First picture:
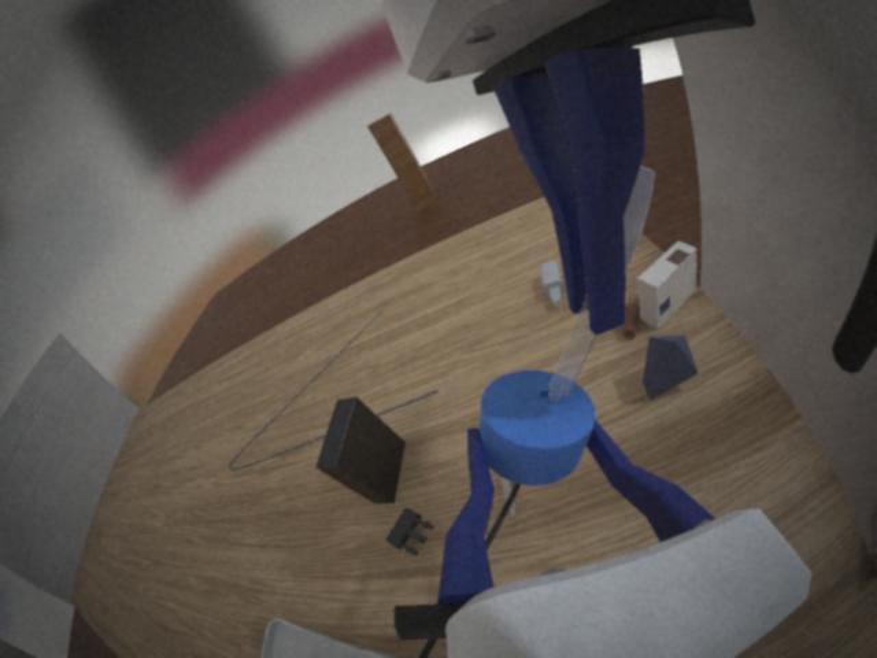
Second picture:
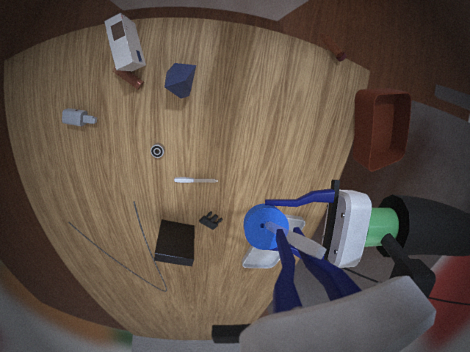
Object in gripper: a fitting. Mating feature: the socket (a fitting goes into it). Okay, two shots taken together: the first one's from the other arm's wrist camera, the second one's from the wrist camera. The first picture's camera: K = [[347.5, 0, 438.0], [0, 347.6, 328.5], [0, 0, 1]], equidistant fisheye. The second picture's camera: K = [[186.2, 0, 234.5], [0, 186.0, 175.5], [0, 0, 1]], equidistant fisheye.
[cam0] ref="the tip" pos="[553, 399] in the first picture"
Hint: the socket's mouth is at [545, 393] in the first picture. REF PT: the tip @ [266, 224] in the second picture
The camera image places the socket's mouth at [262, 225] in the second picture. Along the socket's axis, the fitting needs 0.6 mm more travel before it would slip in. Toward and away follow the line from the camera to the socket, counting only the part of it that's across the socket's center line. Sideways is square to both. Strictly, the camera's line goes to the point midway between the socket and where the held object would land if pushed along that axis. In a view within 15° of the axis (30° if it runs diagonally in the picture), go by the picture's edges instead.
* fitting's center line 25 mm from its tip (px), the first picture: [580, 342]
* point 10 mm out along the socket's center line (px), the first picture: [550, 370]
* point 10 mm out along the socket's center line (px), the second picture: [264, 229]
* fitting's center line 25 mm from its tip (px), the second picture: [278, 230]
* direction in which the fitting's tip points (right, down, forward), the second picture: [-0.18, 0.05, 0.98]
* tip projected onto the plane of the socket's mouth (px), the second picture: [266, 223]
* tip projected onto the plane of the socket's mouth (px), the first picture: [553, 400]
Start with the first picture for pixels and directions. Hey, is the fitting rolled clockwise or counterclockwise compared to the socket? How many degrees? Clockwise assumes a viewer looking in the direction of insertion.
Unclear from this view: somewhere between 35 degrees clockwise and 9 degrees counterclockwise. I'd look again from closer, or from another side.
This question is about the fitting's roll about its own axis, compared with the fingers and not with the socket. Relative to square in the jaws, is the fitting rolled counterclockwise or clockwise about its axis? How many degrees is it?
Can't tell exactly from this view: probably between 70 degrees clockwise and 26 degrees clockwise. I'd look again from closer, or from another side.
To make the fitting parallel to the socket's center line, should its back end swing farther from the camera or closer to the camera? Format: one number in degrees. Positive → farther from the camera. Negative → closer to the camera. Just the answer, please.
6
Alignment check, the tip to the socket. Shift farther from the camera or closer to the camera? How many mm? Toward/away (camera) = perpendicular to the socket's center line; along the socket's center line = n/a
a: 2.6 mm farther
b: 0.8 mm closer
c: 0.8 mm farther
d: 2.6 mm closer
a
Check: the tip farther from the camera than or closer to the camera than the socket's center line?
closer
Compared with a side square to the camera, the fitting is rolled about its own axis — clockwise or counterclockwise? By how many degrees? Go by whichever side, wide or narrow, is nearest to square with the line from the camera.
Unclear from this view: somewhere between 4 degrees counterclockwise and 48 degrees counterclockwise. A closer look or another angle would help.
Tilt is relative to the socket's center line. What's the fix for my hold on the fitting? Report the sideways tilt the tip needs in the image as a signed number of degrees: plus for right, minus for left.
10°
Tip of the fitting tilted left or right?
Left
